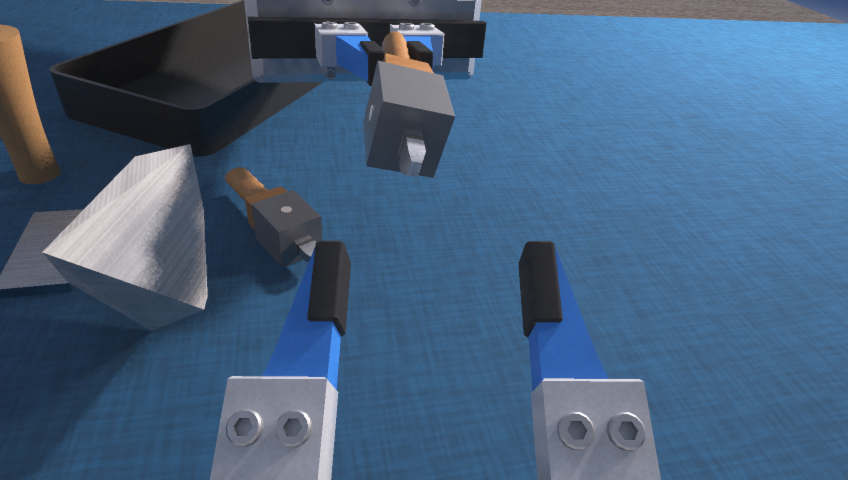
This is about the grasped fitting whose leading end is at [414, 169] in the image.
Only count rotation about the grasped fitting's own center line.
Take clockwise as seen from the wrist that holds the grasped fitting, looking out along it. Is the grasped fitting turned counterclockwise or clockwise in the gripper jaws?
counterclockwise
